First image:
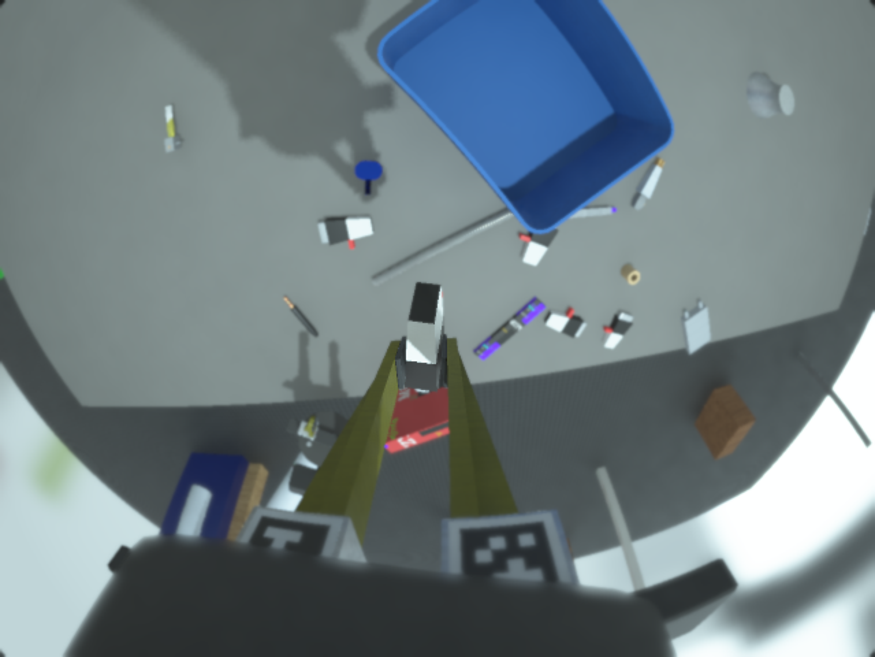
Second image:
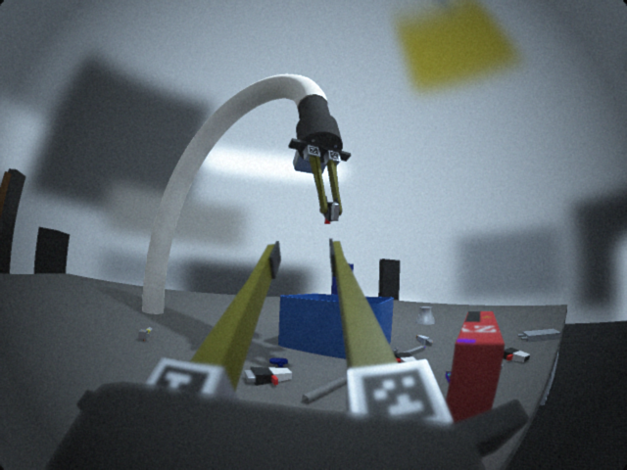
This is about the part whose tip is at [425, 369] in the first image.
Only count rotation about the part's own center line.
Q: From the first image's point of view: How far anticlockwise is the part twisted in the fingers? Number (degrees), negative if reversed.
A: -9

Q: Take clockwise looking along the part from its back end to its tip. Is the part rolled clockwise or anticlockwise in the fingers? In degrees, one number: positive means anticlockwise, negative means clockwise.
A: -9

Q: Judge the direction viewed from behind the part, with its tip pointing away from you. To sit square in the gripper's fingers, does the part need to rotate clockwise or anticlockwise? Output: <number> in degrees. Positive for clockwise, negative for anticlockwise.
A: -9

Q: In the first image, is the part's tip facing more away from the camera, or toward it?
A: Away

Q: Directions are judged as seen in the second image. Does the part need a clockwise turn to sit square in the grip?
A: Yes
